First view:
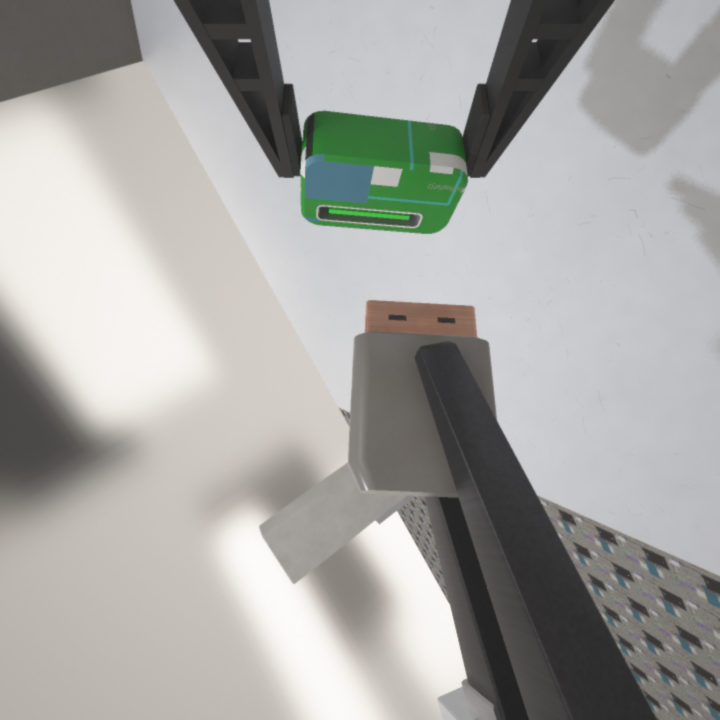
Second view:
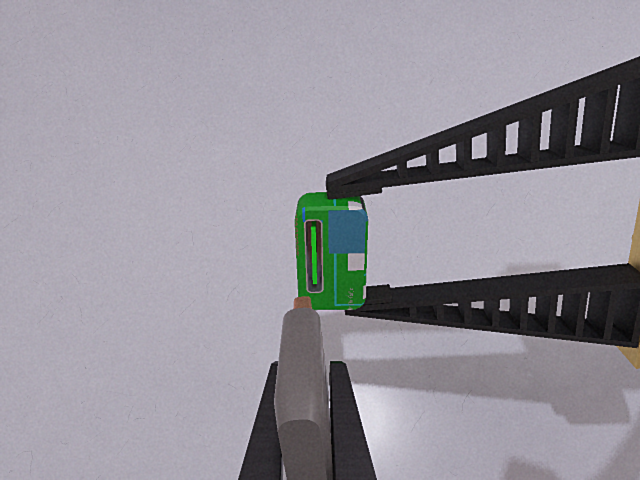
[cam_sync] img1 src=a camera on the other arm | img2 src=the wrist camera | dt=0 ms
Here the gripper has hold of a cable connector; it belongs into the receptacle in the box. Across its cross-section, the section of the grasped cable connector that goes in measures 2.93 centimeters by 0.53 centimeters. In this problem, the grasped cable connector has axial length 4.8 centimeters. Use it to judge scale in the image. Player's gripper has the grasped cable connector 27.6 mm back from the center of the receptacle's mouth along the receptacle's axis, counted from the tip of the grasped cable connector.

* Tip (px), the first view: (419, 307)
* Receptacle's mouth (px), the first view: (369, 216)
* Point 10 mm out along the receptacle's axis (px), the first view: (370, 245)
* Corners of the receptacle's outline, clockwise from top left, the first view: (318, 205), (421, 214), (416, 227), (317, 218)
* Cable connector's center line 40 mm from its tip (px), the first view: (423, 456)
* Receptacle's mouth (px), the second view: (314, 257)
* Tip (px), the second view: (307, 335)
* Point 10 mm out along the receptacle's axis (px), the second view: (313, 271)
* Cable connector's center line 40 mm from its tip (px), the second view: (305, 437)
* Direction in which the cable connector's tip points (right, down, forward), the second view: [-0.02, -0.39, 0.92]
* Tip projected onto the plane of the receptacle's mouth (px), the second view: (310, 289)
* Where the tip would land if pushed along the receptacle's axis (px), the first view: (414, 224)
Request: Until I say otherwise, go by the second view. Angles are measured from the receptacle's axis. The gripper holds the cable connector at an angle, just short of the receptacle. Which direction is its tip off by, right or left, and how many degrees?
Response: Left, 2 degrees
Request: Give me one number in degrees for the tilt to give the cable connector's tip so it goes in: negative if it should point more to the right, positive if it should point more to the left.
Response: -2°
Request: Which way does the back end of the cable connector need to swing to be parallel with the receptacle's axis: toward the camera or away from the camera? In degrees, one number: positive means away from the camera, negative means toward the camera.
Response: 3
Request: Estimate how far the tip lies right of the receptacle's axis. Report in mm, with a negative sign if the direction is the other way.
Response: -0.8
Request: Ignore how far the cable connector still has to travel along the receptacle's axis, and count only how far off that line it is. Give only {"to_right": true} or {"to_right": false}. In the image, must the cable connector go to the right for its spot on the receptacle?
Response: {"to_right": true}
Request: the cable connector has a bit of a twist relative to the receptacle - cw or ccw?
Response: ccw
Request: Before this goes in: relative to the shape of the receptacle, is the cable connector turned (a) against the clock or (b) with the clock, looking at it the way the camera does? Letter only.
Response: a
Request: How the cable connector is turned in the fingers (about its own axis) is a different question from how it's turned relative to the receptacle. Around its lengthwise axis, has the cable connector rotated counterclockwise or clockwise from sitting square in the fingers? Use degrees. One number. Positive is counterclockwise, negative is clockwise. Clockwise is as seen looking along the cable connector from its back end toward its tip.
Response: 7
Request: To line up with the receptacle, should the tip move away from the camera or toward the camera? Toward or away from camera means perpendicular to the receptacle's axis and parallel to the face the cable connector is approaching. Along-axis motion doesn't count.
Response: Toward
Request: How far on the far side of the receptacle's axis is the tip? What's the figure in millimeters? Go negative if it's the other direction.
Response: 13.8
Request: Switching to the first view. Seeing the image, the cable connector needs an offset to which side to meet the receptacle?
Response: The left
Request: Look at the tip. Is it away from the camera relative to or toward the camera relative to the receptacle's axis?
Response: Away
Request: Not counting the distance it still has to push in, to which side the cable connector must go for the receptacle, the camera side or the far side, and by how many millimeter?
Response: To the camera side, 5.0 mm.
